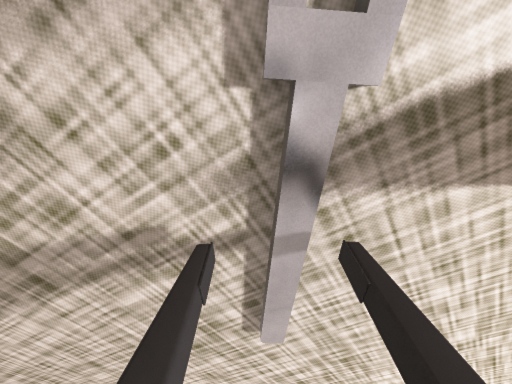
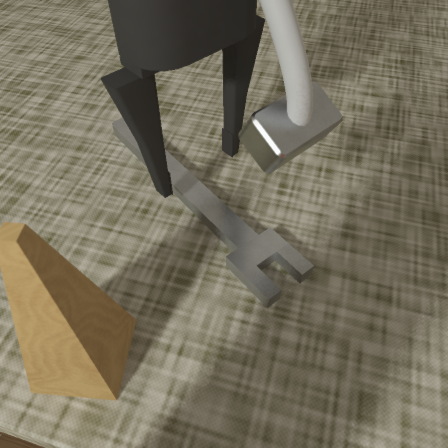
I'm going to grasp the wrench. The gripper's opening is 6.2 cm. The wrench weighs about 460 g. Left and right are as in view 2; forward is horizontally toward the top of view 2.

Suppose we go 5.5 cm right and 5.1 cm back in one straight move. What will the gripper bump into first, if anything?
Nothing
